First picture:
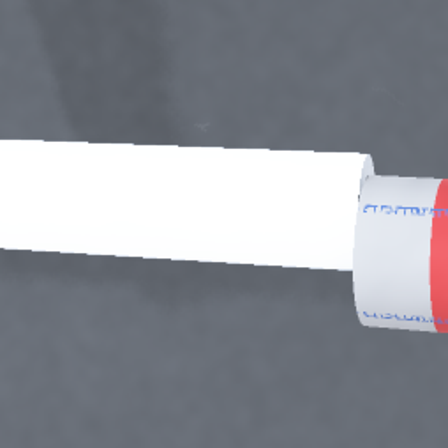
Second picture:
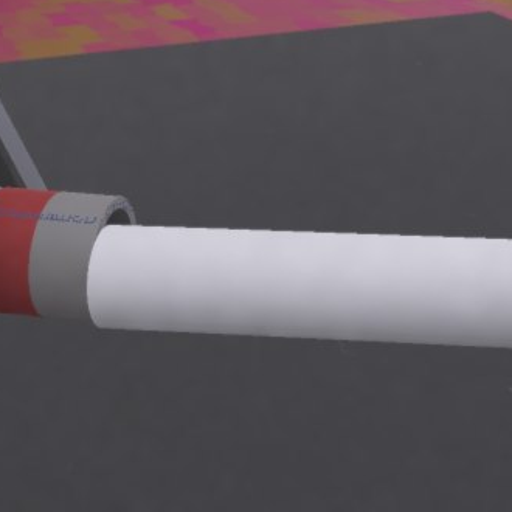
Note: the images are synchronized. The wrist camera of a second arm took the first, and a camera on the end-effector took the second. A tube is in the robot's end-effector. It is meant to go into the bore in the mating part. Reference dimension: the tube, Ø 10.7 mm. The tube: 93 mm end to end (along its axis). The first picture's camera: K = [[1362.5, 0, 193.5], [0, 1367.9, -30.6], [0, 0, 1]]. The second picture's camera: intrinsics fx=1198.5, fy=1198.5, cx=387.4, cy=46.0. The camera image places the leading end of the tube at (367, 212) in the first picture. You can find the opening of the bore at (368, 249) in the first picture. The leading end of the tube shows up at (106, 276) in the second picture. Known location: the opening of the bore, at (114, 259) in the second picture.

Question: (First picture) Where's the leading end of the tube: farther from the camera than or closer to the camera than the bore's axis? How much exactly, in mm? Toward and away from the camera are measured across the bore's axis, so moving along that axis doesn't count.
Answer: 0 mm
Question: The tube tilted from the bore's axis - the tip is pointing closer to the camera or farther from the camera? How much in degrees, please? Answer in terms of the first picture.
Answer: 3 degrees farther
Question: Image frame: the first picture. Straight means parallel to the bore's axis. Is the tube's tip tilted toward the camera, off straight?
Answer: No.
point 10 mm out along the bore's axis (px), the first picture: (264, 242)
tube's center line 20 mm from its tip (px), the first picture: (162, 201)
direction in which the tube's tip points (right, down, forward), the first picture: [0.96, 0.00, -0.28]
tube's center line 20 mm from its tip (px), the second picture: (291, 284)
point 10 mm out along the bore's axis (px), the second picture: (203, 267)
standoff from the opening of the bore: 0 mm
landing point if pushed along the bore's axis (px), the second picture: (103, 275)
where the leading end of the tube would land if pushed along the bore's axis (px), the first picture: (371, 212)
